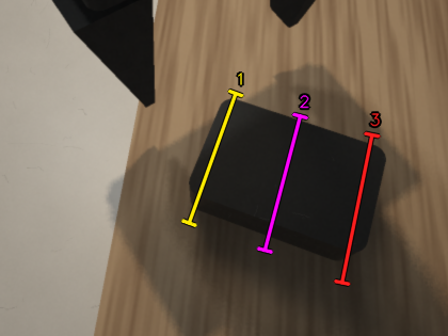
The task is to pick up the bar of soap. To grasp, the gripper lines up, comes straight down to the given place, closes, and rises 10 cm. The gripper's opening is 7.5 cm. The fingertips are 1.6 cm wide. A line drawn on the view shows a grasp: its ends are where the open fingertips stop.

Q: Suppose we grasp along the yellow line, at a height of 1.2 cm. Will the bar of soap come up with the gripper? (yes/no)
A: yes
